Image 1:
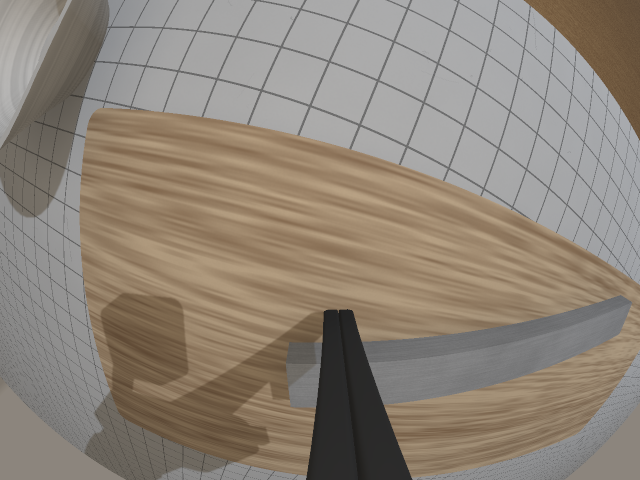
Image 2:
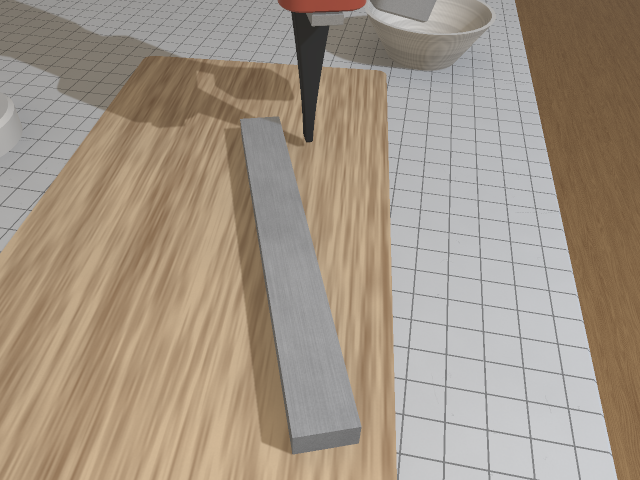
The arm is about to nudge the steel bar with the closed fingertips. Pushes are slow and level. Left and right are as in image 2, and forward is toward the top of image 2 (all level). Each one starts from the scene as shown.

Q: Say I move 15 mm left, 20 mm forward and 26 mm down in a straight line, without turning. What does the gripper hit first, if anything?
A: The table

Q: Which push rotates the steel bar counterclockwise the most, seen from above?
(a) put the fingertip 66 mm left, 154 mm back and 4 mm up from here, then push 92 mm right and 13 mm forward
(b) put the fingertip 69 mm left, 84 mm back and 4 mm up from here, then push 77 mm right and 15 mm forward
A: (a)

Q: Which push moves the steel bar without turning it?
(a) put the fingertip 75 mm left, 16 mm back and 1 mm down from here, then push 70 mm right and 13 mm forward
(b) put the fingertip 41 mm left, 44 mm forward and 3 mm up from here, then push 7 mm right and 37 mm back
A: (b)

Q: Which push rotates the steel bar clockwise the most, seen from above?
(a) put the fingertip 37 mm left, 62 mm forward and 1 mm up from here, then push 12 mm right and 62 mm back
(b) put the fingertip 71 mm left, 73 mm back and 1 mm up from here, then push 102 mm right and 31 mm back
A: (b)

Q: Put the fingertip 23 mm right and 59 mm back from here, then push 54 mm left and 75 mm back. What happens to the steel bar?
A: It slides along with almost no turn.

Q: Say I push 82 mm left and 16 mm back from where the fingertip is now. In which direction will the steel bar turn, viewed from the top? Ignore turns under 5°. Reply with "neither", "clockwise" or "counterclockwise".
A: counterclockwise

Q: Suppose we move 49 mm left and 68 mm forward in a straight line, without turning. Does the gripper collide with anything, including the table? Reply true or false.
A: false

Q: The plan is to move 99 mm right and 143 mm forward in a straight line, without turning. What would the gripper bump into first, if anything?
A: The bowl

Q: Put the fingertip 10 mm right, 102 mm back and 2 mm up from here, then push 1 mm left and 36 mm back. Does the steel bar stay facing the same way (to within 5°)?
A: Yes.

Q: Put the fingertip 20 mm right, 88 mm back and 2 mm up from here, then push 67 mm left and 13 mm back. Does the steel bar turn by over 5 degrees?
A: Yes
